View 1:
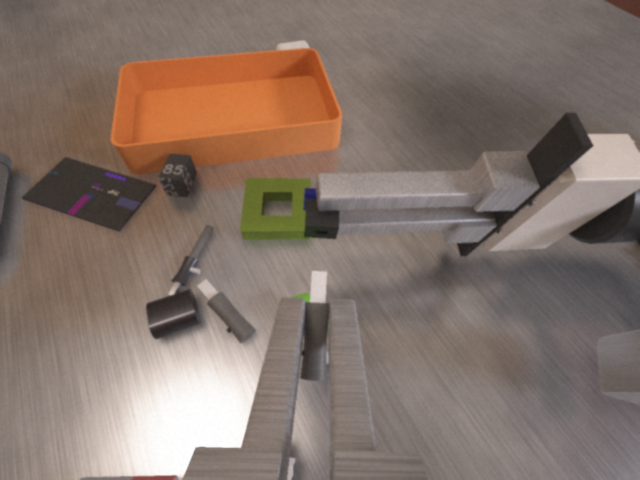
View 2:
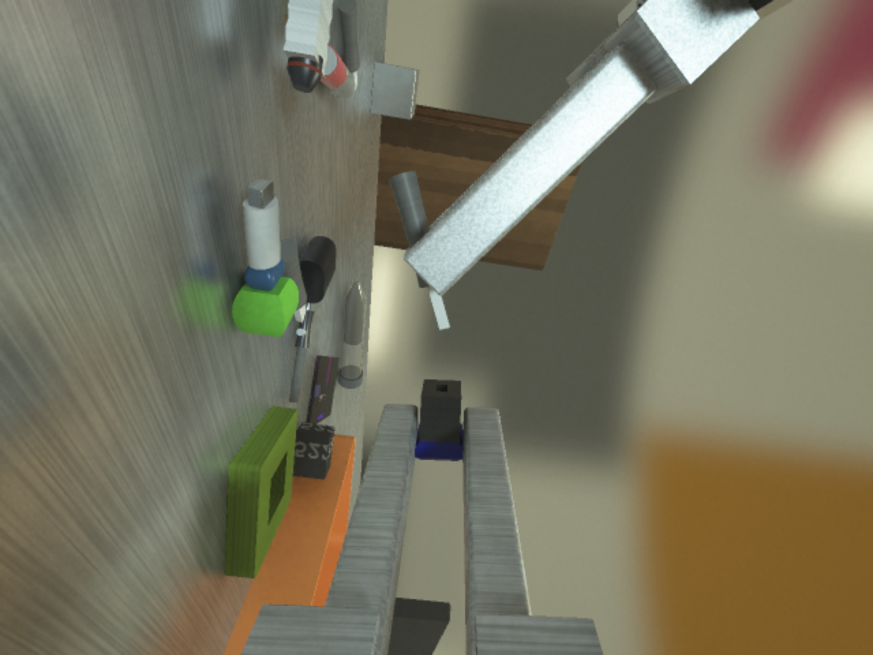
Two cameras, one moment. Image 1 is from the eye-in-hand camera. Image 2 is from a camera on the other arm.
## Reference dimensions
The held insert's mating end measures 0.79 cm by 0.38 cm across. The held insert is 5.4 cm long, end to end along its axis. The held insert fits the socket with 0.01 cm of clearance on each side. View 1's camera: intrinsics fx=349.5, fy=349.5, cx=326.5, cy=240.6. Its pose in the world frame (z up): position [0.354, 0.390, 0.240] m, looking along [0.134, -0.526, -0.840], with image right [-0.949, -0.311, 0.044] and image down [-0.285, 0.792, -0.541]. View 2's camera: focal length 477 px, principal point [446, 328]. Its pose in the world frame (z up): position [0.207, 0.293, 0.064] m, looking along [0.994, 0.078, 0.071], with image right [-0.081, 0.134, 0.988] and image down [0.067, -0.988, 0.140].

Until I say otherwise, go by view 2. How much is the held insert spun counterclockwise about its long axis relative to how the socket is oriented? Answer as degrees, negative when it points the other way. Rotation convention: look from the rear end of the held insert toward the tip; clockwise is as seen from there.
+4
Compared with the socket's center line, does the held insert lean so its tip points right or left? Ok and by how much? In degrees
Right, 17°
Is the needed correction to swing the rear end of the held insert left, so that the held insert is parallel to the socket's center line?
No
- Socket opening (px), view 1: [321, 232]
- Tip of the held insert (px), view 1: [319, 271]
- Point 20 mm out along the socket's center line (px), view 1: [319, 265]
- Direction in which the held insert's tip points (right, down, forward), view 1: [0.05, -0.99, 0.15]
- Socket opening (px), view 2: [441, 388]
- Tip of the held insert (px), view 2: [444, 326]
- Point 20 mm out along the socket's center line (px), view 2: [443, 335]
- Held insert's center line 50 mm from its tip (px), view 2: [405, 187]
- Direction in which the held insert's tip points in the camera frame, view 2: [0.26, 0.94, 0.21]
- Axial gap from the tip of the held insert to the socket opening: 23 mm
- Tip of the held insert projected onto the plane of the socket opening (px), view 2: [442, 388]
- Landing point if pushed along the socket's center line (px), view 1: [321, 232]
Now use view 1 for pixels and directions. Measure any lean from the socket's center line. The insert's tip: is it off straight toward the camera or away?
Toward, by 17°.
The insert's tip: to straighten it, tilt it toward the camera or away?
Away, by 17°.
